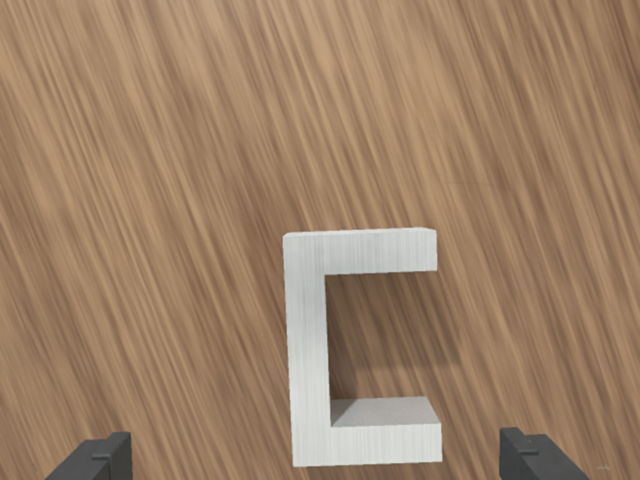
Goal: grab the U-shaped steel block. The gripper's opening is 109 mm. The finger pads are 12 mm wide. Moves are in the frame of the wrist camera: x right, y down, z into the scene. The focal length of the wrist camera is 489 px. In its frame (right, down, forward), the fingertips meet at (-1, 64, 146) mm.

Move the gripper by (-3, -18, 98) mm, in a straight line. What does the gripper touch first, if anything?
The table

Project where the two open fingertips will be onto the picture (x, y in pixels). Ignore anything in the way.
(201, 333) and (420, 330)

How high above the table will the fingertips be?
-25 mm

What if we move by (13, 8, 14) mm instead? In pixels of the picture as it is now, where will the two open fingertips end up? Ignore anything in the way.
(187, 462) and (522, 458)

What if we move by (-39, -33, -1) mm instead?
(1, 344) and (368, 340)

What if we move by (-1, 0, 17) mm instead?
(148, 433) and (476, 429)
